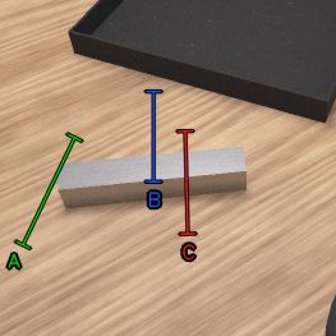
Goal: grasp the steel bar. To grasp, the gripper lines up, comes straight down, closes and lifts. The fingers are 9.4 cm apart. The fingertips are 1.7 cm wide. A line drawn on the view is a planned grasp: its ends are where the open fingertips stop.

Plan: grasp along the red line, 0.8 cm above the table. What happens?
It's held firmly, and lifts cleanly.
